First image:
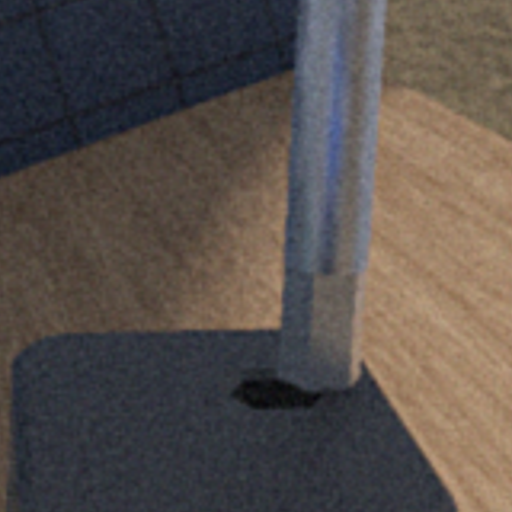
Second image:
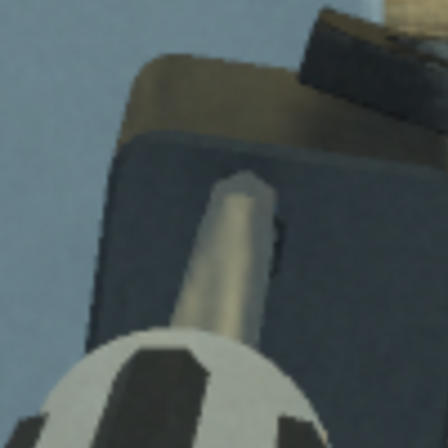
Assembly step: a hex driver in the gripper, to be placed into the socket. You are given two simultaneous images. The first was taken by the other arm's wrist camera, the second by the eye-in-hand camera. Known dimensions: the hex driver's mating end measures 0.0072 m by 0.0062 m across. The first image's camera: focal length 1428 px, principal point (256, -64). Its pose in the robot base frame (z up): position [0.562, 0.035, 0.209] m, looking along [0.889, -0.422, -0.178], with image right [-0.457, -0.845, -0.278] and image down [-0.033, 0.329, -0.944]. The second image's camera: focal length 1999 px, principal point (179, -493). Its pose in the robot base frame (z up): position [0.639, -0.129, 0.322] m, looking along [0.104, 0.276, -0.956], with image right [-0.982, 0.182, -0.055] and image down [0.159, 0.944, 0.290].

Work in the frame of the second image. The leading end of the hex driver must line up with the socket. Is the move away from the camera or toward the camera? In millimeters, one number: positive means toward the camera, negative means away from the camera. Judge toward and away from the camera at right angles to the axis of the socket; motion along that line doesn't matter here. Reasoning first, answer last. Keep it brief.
The second image: tip at (243, 205), socket at (240, 242)
The first image: tip at (318, 381), socket at (274, 387)
Let g be the gap along the axis, d the offset away from the second image's camera, and s the offset to the right in the second image
s ≈ 0.2 mm
In the second image it looks -3.5 mm out along the axis: 0.3 g + 0.95 d = -3.5
In the first image it looks 0.7 mm out along the axis: 0.92 g - 0.13 d - 0.37 s = 0.7
Solving: g = 0.3 mm, d = -3.8 mm
So: -3.8
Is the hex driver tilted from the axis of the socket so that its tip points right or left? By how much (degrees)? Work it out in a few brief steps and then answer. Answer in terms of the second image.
Tip at (243, 205)
50 mm back along its center line: (203, 383)
If it were straight, that would be at (239, 405)
The difference has a component of 37.1 px left
At about 13.38 px/mm, that's 37.1 / 13.38 = 2.8 mm
Its back end leans asin(2.8 / 50) = 3° that way, so its tip points right
So: Right, 3 degrees
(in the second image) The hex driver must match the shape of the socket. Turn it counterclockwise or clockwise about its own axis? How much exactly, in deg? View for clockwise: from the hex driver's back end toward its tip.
Clockwise, 2 degrees
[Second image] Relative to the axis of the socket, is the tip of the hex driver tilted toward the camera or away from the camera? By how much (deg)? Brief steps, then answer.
If it were straight, the hex driver would be seen about 16° from end-on
It's seen about 15° from end-on
Its back end leans 16 - 15 = 1° toward the camera, so its tip points away from the camera
So: Away, 1 degree
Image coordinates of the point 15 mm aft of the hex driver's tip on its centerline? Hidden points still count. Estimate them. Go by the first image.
(329, 203)
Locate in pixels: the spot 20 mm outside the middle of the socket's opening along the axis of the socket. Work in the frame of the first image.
(286, 151)
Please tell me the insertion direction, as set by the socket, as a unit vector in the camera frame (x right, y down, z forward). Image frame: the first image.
[-0.05, 0.99, 0.10]
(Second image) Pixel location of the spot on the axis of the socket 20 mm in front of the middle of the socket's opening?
(239, 313)
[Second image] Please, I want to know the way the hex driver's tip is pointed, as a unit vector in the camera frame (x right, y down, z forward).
[0.09, 0.08, 0.99]
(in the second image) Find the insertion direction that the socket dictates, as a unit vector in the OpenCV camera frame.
[0.04, 0.05, 1.00]
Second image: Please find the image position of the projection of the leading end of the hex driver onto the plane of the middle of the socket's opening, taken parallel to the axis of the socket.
(243, 204)
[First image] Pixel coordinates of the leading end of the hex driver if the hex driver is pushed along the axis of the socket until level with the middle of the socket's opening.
(318, 385)
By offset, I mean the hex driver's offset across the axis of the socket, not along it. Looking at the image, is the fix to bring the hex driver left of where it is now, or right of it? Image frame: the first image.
The fix is to bring it left.
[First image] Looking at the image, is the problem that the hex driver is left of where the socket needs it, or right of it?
It's right of it.
